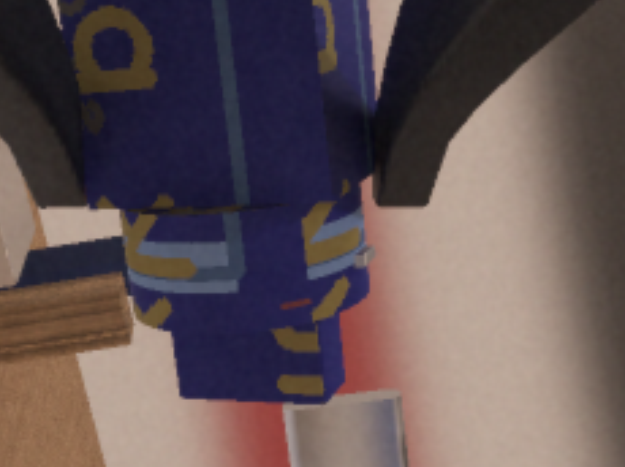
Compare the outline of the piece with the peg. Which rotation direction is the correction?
Counterclockwise
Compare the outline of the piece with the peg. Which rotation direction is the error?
Clockwise
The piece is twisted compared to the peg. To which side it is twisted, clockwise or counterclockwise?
Clockwise
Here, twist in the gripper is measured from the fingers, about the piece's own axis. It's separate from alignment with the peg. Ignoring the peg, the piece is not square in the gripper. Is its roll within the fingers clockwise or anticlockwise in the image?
Clockwise
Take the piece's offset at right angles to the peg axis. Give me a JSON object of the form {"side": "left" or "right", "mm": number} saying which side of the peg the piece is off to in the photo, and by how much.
{"side": "left", "mm": 9.6}
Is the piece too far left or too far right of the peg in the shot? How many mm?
Left, 9.6 mm
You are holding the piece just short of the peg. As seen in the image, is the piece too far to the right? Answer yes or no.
No
